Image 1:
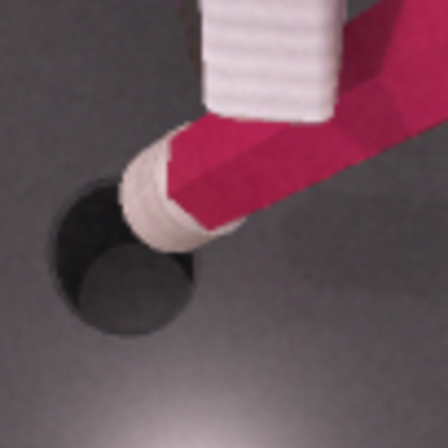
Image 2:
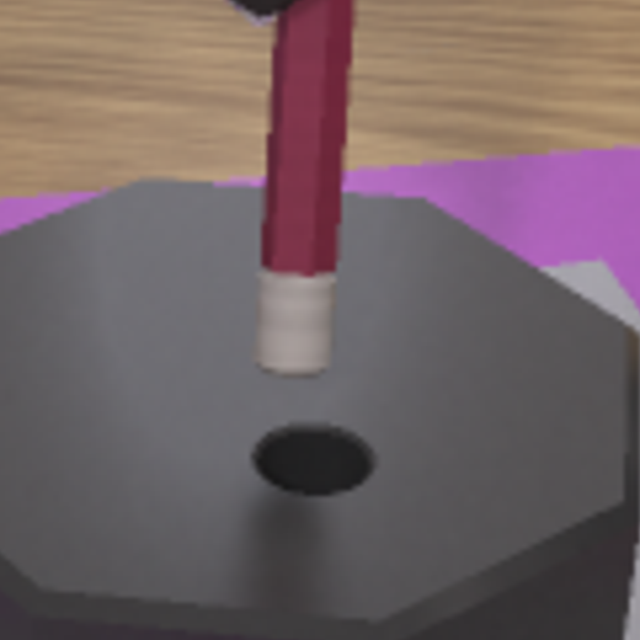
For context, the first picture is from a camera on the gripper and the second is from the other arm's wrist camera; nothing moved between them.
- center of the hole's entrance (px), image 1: (124, 257)
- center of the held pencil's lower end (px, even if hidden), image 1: (165, 202)
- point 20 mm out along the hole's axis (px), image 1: (113, 219)
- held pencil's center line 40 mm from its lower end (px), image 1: (378, 83)
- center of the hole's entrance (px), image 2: (313, 458)
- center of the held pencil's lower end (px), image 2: (291, 370)
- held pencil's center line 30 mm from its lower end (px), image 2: (310, 81)
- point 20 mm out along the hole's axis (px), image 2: (324, 296)
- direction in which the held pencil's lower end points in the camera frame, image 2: [-0.03, 0.94, 0.33]
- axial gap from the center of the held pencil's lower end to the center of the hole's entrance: 8 mm
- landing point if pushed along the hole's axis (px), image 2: (287, 435)
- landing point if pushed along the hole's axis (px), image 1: (167, 218)

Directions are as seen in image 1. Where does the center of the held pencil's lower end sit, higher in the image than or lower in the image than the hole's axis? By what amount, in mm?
higher, 3 mm

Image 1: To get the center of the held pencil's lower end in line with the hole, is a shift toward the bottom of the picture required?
yes

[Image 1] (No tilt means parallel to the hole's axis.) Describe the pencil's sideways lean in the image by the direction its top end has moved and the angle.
Right, 19°

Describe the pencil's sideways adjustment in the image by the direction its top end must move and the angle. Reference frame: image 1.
Left, 19°

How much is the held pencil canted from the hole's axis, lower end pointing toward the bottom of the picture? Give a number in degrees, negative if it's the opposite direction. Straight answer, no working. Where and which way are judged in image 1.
1

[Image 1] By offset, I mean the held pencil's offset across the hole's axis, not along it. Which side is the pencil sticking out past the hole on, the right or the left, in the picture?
right
